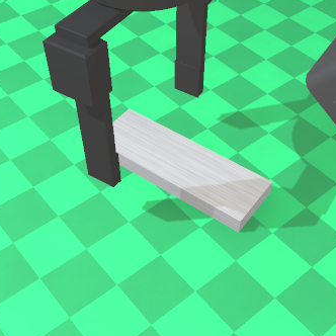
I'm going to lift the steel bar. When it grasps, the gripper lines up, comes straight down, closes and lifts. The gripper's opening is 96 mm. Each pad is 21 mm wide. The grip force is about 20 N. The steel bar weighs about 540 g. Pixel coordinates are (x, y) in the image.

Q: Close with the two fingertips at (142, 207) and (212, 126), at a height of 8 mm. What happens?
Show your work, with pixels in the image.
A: Way in: clear.
The fingers overlap it by 4 mm from their tips.
Width at the pads: 43 mm
Once gripped, the pads press on it head-on.
Weight: about 540 g
Center of mass: (179, 165), 0 mm horizontally from the middle of where it's gripped
The pads can hold that.
Answer: It's held firmly, and lifts cleanly.
